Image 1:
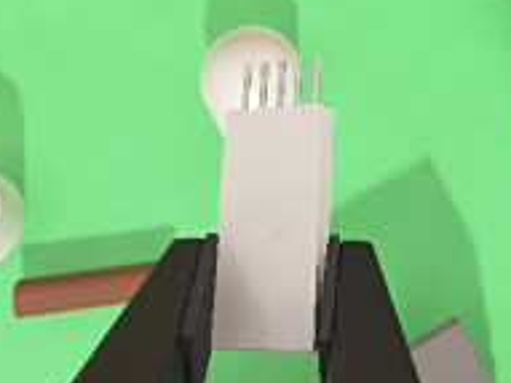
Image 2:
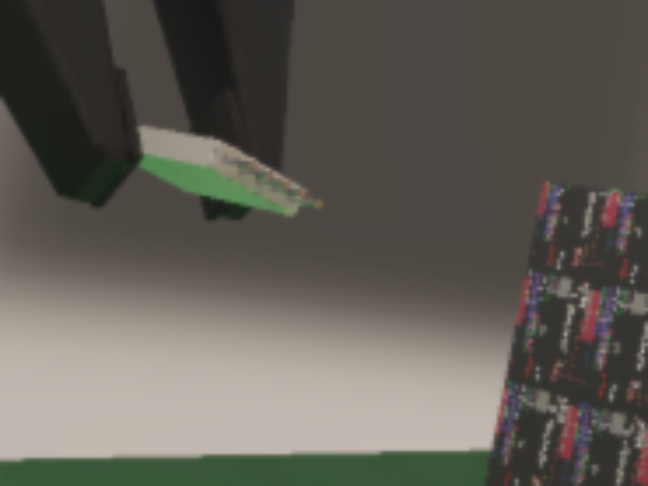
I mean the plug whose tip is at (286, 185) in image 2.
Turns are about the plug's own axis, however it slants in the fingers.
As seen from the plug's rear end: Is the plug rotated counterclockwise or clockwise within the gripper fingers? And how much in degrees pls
counterclockwise, 20 degrees

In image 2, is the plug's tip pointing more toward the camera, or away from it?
toward
